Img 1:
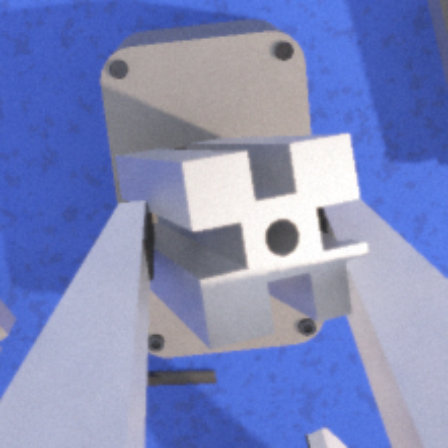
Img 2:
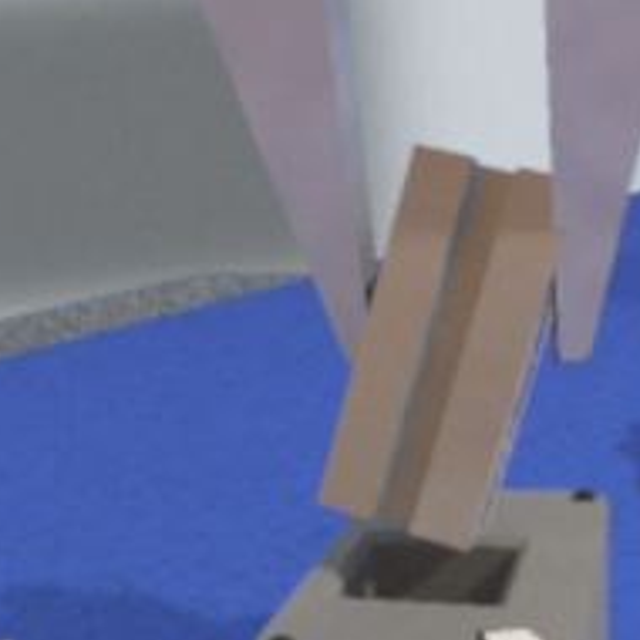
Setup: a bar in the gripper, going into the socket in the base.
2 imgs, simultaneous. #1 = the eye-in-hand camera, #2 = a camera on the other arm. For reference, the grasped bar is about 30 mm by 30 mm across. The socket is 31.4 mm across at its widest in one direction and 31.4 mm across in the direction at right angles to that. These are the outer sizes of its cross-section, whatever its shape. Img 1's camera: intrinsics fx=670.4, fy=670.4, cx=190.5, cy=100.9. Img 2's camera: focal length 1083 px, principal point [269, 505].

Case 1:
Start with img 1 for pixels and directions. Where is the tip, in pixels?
[179, 203]

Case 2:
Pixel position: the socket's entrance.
[201, 207]

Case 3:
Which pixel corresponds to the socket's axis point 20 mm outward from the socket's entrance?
[203, 235]

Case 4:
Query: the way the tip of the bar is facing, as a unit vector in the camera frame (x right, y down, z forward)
[-0.27, 0.06, 0.96]

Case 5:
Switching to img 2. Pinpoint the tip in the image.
[405, 515]

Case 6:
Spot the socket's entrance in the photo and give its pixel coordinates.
[428, 564]

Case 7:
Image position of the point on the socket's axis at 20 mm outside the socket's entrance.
[423, 468]

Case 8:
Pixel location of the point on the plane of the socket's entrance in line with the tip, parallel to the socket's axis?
[408, 554]

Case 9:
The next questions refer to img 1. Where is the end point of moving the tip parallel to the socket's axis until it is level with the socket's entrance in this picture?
[180, 192]

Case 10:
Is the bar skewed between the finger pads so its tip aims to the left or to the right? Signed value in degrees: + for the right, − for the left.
-17

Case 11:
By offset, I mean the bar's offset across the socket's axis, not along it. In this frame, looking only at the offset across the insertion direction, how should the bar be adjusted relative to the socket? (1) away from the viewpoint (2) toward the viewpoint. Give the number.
1

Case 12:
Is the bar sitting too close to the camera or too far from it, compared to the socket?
Too close

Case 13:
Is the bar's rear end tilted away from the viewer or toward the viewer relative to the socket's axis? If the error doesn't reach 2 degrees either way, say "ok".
toward

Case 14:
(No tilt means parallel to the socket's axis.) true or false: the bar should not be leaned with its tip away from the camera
true

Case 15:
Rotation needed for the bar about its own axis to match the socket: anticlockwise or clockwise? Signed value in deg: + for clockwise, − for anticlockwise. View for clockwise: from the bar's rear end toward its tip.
1

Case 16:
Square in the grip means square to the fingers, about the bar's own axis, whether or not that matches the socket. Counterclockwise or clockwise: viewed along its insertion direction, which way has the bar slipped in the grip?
It has slipped counterclockwise in the grip.

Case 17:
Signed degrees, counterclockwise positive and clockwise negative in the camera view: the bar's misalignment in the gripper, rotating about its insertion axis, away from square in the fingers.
2°

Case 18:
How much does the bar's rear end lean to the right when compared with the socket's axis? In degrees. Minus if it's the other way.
15

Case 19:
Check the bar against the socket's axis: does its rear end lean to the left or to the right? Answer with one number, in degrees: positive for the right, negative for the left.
15
